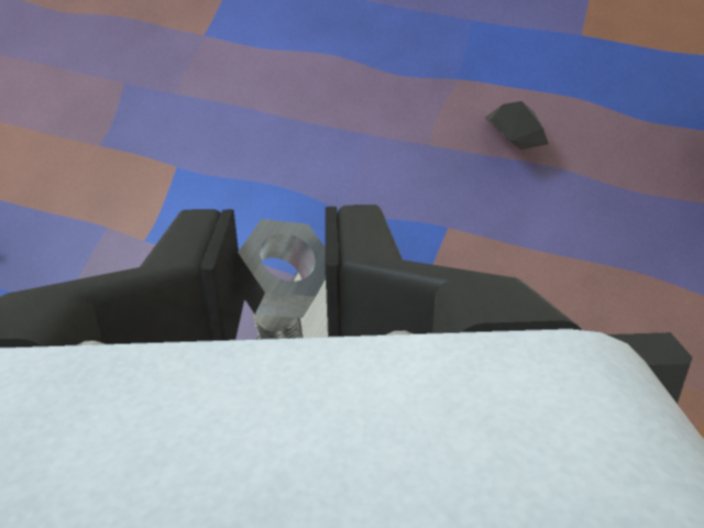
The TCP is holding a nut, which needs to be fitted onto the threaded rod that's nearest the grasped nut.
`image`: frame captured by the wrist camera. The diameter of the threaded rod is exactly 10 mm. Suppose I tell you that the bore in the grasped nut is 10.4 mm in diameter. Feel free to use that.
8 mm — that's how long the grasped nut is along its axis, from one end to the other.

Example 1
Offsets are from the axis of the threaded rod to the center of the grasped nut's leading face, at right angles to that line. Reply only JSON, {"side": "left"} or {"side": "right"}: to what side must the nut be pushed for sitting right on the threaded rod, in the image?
{"side": "left"}
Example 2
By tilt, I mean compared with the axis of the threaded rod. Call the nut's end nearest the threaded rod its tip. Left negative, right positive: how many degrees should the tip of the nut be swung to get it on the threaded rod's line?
19°
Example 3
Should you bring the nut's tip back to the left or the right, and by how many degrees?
The right, 19°
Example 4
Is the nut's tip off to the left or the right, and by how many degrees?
The left, 19°
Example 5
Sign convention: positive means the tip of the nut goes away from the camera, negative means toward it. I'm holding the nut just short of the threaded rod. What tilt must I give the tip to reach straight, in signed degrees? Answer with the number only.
-6
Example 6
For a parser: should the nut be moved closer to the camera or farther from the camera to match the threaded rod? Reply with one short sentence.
It should be moved farther from the camera.
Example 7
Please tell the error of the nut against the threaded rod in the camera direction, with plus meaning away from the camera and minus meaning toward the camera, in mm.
-1 mm
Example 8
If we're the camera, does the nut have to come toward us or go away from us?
away from us
